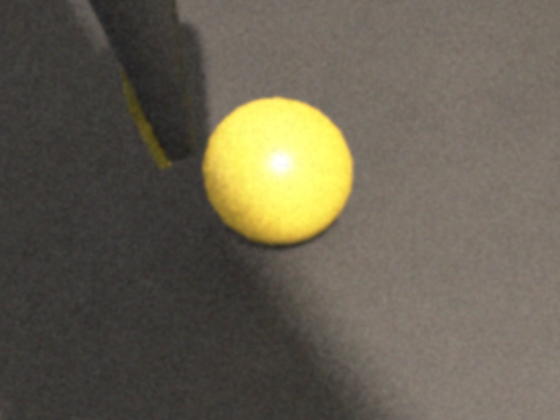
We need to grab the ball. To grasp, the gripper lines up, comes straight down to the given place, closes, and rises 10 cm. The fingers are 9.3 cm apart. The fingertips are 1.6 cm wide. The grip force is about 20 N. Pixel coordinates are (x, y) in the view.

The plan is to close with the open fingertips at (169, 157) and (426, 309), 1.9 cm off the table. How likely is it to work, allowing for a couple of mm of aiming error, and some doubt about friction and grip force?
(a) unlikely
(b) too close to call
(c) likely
b
